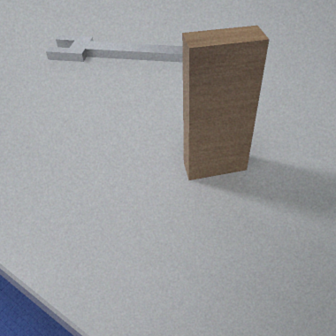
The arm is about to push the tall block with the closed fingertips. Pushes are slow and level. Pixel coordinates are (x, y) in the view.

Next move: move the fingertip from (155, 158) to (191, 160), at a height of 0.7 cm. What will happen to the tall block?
It slides along with almost no turn.
